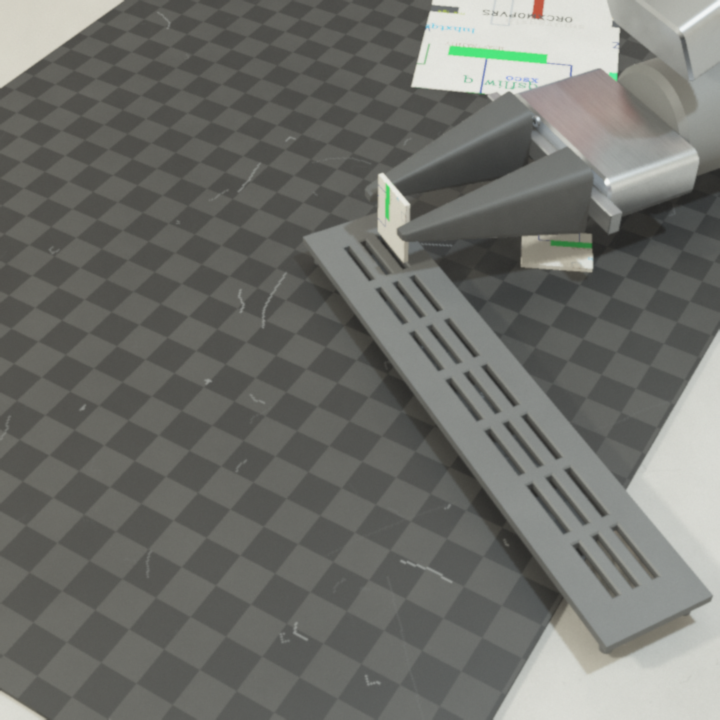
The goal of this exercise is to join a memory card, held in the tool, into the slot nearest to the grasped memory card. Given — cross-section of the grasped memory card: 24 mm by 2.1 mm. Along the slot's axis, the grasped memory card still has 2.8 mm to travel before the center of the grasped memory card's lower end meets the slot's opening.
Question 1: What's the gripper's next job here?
It's lined up and straight, so slide it straight in.
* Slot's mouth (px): (392, 250)
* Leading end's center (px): (392, 246)
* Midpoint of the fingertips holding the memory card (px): (383, 214)
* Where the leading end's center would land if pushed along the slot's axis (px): (392, 251)
